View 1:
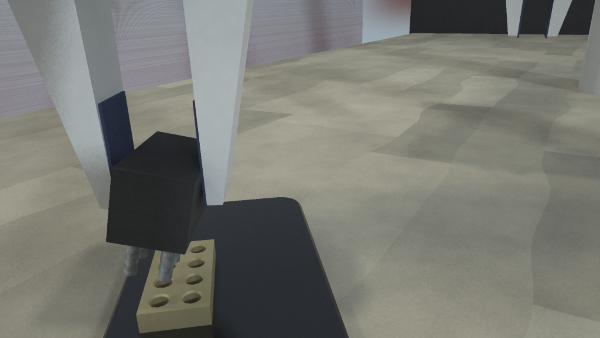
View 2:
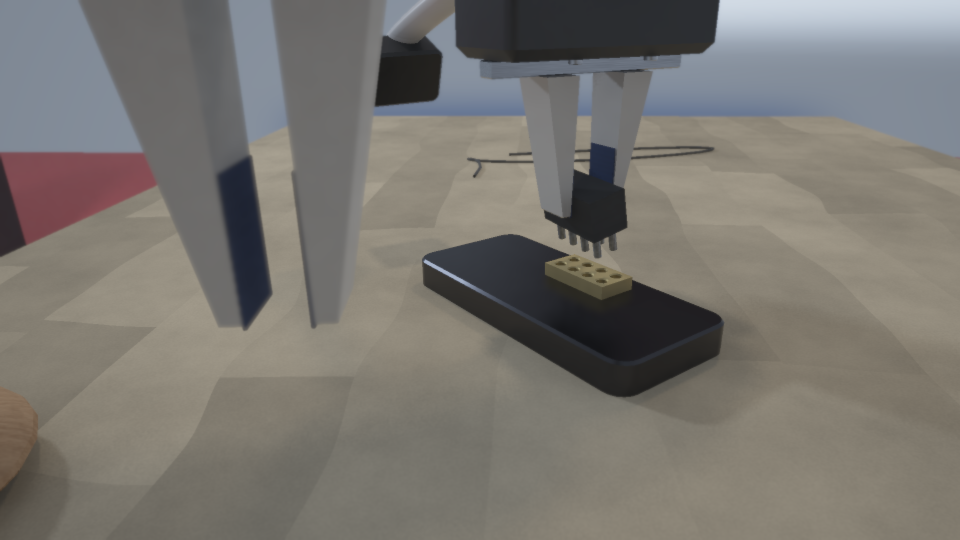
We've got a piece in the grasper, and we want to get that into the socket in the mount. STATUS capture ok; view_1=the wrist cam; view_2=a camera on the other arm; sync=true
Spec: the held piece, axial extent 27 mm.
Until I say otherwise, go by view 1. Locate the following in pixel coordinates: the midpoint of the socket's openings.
[180, 271]
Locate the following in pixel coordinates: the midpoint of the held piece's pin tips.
[161, 250]
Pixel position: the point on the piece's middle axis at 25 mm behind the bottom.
[172, 159]
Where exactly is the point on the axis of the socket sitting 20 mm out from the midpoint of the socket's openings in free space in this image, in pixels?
[171, 206]
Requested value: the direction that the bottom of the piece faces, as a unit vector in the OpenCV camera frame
[-0.20, 0.93, 0.30]
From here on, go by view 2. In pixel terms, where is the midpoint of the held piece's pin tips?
[587, 243]
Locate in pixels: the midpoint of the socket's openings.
[587, 269]
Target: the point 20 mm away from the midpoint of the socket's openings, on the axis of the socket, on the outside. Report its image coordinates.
[590, 223]
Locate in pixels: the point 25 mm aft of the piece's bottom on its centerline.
[580, 188]
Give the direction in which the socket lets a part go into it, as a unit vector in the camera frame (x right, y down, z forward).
[0.01, 0.93, 0.37]
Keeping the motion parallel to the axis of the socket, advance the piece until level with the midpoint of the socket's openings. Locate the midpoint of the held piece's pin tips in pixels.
[585, 264]
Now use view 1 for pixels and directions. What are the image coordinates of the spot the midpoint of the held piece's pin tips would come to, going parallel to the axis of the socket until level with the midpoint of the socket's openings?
[166, 282]
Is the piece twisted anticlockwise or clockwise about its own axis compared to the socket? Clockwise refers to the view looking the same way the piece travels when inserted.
clockwise
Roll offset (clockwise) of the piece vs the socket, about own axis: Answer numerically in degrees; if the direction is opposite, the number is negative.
7
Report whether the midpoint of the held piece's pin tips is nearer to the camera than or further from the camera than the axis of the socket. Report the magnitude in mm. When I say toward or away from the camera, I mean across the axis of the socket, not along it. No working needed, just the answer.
nearer, 3.6 mm
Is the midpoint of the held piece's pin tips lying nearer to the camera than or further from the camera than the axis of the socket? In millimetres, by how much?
nearer, 3.6 mm
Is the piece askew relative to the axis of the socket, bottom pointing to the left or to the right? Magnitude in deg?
left, 13°
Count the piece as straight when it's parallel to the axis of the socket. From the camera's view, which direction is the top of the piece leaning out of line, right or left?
Right
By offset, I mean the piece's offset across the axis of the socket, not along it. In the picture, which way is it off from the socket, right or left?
left
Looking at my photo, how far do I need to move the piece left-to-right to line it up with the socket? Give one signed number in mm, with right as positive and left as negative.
+4.0 mm
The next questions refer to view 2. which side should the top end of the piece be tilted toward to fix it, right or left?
right
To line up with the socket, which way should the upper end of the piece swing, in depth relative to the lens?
Away from the lens
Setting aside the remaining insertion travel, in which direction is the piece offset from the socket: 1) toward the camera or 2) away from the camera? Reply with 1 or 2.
2
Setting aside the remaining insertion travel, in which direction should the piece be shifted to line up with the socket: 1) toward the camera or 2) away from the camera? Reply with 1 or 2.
1
